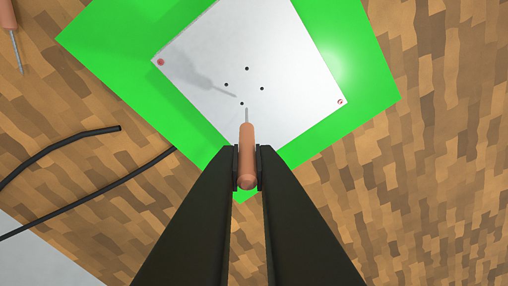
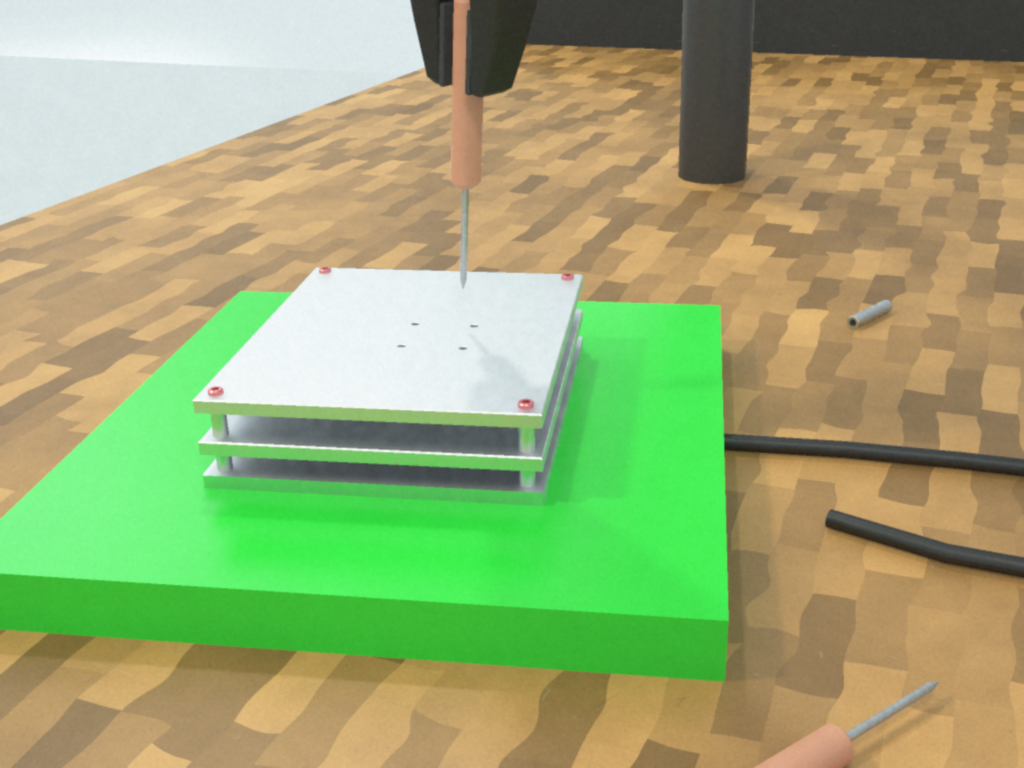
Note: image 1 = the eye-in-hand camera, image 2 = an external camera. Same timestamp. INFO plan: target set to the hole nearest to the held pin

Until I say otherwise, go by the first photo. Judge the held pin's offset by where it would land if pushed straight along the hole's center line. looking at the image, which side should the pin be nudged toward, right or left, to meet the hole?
left

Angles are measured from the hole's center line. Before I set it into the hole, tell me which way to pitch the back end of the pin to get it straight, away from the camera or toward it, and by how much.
Away from the camera by 3°

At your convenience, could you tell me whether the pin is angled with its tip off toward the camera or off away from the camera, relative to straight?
Away

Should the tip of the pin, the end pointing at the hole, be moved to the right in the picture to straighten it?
No

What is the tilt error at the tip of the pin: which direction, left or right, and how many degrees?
Right, 6°

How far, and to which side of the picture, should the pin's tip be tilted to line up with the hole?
6° to the left

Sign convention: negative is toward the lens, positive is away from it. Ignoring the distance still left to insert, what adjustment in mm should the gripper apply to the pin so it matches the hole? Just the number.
1.7

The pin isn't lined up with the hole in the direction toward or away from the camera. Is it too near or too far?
Too near

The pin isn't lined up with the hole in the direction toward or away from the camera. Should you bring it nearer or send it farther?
Farther
